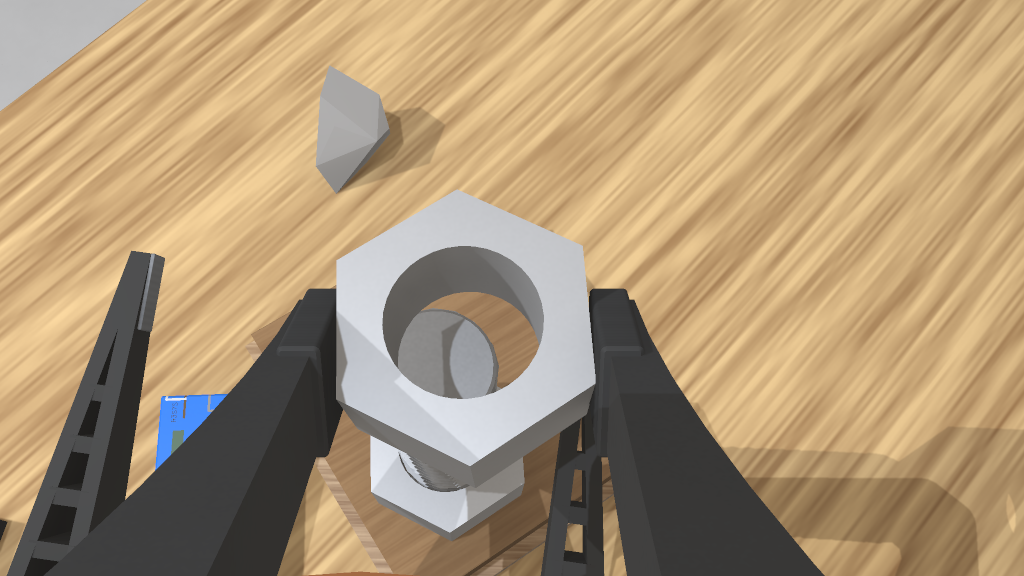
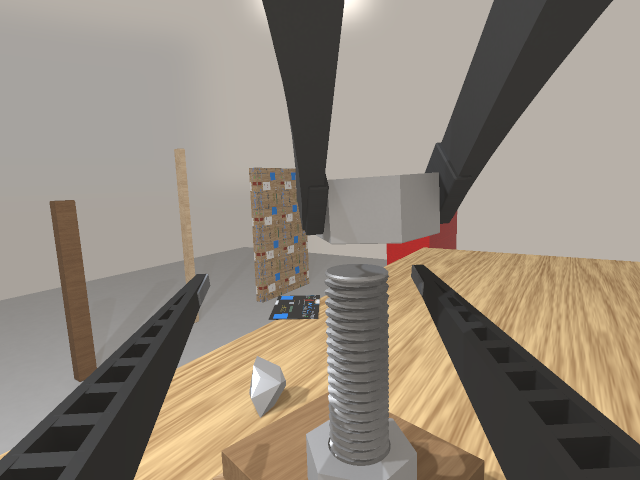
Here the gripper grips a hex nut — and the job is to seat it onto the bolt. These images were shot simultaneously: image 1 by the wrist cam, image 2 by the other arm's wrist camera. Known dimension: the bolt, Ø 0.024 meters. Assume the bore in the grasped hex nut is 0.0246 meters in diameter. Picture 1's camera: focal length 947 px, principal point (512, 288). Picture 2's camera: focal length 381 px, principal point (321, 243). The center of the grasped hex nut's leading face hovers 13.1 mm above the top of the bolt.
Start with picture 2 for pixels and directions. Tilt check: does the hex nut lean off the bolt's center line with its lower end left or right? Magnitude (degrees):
Right, 2°
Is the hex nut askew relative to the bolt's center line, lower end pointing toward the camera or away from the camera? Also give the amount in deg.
Away, 1°
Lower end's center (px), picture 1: (469, 358)
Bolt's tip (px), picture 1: (434, 366)
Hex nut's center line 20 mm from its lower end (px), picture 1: (463, 321)
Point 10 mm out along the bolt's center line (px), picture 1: (432, 350)
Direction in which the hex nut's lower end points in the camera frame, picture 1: [0.00, 0.36, 0.93]
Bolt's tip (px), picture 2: (356, 270)
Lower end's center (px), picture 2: (375, 234)
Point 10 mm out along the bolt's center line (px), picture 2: (355, 243)
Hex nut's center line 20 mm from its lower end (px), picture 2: (372, 177)
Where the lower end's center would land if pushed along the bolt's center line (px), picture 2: (375, 270)
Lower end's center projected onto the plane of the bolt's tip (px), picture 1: (469, 378)
